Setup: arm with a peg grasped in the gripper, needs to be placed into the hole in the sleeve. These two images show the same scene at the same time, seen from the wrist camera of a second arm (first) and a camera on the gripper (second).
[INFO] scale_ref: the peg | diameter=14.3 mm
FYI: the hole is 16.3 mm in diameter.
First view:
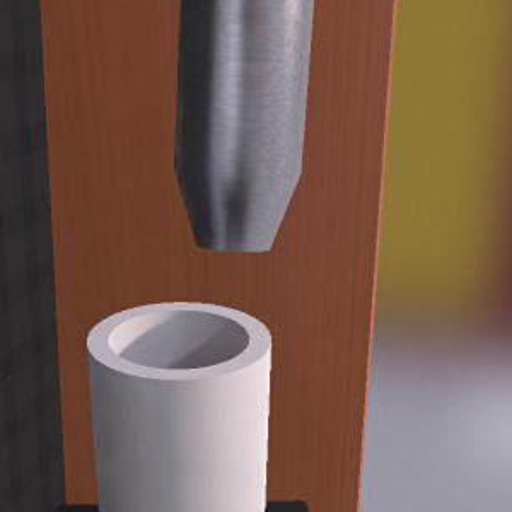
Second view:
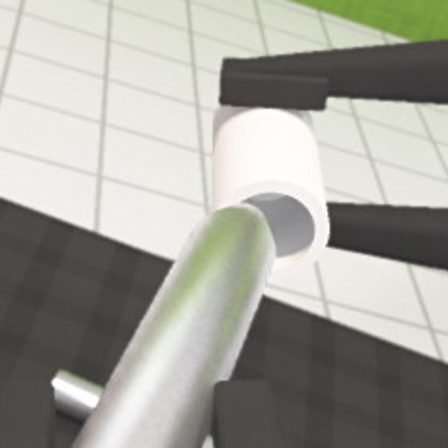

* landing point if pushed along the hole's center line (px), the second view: (242, 199)
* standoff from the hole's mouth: 9 mm
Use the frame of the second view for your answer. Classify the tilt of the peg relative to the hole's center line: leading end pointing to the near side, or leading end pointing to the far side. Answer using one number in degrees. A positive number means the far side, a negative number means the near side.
5
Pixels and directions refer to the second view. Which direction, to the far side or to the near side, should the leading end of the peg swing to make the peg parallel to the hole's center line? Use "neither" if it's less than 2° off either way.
near side
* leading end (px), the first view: (232, 247)
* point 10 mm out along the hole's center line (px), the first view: (177, 255)
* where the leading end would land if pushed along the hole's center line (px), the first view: (231, 318)
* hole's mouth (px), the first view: (179, 337)
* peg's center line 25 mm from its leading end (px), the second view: (208, 299)
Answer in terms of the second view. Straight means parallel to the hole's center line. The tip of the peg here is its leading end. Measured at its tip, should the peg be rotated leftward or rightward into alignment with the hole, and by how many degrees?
Leftward, 13°
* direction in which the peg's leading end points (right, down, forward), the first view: [-0.04, 0.95, 0.30]
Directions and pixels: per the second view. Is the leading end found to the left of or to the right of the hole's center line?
left
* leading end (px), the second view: (243, 225)
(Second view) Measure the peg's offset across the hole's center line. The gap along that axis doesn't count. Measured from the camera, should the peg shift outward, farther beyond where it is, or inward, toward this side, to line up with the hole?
Outward
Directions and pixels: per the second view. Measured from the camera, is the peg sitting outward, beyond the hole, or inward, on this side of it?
Inward
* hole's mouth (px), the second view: (269, 231)
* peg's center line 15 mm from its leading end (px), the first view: (240, 110)
